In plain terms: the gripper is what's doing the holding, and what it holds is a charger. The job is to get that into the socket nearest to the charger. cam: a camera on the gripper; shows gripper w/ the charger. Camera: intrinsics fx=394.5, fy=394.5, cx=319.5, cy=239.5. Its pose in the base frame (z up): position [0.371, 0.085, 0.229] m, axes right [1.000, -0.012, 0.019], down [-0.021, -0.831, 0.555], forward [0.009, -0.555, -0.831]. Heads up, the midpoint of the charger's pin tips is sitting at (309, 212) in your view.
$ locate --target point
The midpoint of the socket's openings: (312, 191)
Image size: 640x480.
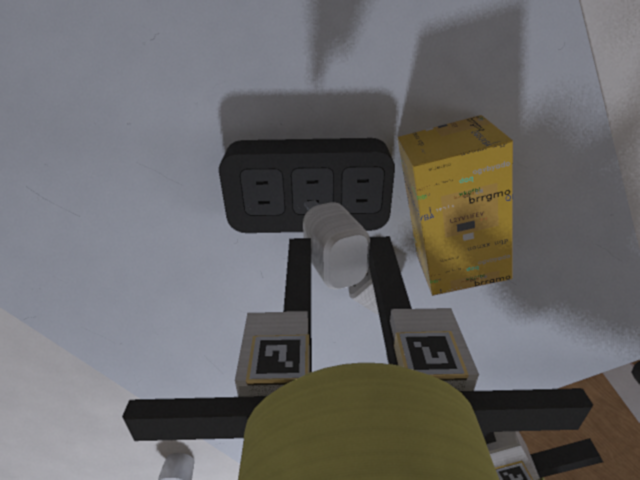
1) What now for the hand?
Swing the charger's rear end 21° left, pivoting on its leading end. Shift the charger 1.8 mm right and 1.2 mm farther from the camera. Then push it straight in.

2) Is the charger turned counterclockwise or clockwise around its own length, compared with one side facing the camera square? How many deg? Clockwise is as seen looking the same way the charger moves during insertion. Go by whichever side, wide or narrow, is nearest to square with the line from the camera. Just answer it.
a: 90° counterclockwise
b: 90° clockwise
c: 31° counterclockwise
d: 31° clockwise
d

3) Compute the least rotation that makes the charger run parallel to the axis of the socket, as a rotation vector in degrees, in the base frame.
[1, -21, 0]

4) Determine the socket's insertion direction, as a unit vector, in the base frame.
[0.00, 0.00, -1.00]

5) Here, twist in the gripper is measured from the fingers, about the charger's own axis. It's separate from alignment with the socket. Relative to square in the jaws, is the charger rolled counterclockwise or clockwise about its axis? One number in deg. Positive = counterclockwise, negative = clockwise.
0

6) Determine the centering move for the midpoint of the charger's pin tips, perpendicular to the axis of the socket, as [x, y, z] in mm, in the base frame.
[1.8, -1.2, 0.0]
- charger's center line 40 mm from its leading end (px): (341, 253)
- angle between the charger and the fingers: 21°
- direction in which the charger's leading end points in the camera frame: [-0.38, -0.50, 0.78]
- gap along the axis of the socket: 26.5 mm
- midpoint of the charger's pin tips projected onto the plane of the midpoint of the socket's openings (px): (309, 190)
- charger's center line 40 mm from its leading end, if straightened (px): (309, 258)
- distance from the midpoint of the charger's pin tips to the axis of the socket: 2.1 mm
